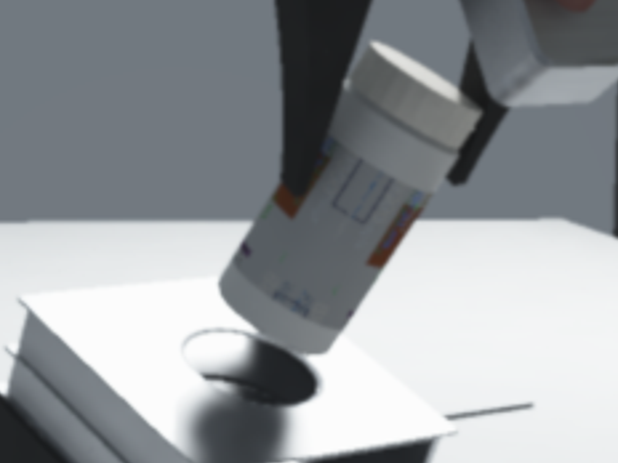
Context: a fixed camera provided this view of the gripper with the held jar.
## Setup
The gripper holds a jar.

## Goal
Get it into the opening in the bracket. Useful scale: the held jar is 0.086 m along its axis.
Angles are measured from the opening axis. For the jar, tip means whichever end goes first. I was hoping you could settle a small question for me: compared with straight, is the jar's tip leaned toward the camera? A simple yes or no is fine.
Yes
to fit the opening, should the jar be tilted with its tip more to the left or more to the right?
right
